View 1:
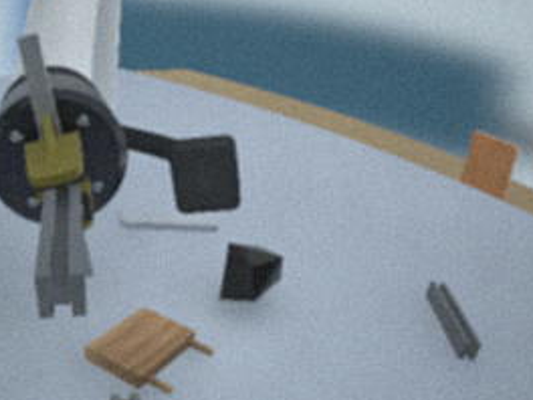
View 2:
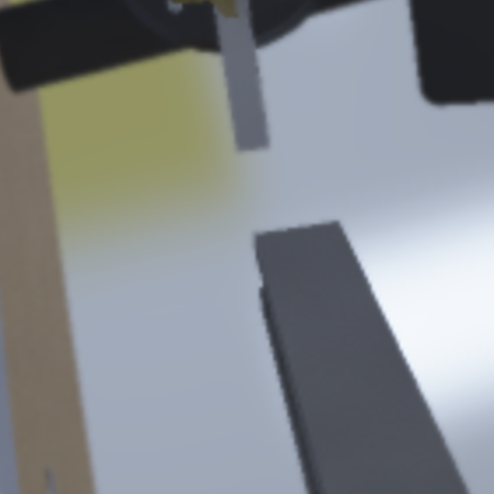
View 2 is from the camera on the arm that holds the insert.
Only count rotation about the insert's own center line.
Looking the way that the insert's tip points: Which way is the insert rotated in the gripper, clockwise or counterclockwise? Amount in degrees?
Counterclockwise, 8.9°
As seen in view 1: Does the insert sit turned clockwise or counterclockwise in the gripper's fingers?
Clockwise
